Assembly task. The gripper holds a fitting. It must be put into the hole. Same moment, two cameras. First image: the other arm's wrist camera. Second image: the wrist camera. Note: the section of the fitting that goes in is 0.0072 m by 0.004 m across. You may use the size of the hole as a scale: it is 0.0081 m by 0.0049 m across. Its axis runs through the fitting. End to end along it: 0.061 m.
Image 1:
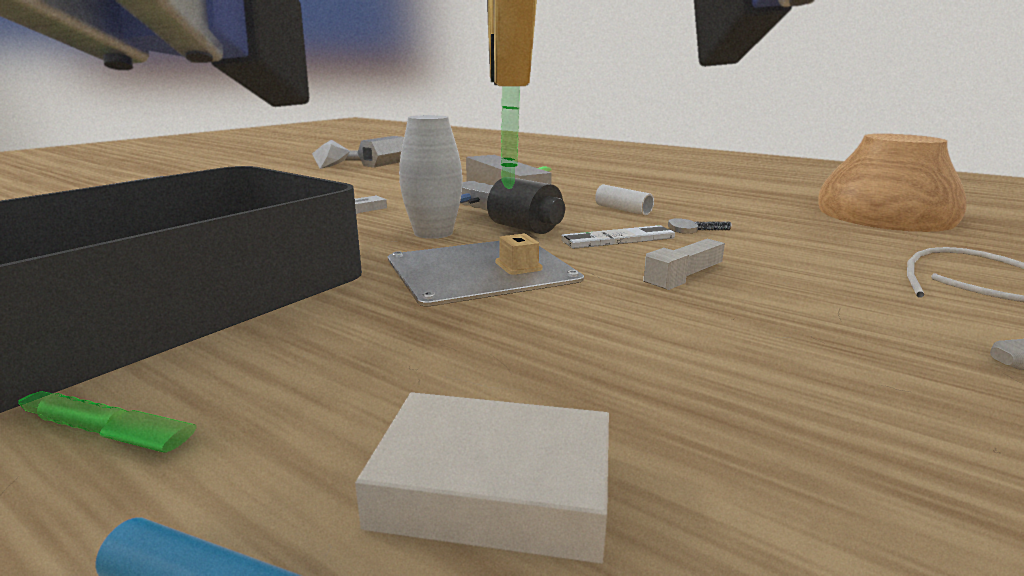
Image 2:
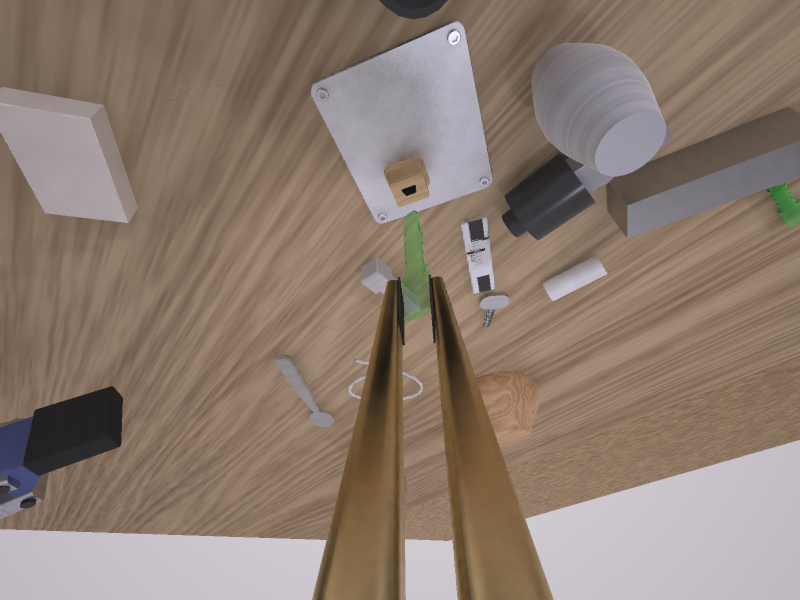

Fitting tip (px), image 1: (508, 187)
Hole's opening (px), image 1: (519, 239)
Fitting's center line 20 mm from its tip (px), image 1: (509, 147)
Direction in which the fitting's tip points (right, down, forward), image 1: [-0.02, 0.90, 0.44]
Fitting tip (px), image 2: (412, 213)
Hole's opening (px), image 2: (409, 190)
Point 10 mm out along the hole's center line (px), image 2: (411, 201)
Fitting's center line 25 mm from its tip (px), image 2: (413, 248)
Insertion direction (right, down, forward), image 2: [-0.09, -0.75, 0.65]
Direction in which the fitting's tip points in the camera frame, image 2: [-0.01, -0.76, 0.65]
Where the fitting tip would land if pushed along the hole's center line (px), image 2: (406, 181)
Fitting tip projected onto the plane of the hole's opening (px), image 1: (508, 240)
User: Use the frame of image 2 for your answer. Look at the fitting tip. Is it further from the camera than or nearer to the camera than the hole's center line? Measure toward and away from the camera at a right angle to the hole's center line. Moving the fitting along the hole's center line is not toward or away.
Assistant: Nearer
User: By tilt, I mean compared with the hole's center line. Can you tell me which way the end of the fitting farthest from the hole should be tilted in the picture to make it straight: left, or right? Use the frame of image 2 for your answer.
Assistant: Right
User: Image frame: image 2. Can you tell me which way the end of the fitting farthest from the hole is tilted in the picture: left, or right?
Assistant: Left
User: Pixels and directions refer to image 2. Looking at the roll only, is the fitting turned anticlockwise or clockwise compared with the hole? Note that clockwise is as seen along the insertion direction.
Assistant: Anticlockwise
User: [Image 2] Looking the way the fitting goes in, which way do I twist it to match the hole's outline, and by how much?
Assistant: Clockwise, 16°
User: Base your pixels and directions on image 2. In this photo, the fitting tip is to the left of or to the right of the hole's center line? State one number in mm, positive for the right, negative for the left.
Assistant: -0.8
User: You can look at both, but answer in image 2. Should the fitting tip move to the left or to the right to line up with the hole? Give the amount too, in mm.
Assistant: Right, 0.8 mm
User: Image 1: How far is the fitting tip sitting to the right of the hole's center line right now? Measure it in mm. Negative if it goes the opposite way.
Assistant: -5.5
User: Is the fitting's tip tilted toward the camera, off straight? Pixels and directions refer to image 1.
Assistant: No.
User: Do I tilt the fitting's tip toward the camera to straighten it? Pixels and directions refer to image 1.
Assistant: Yes.
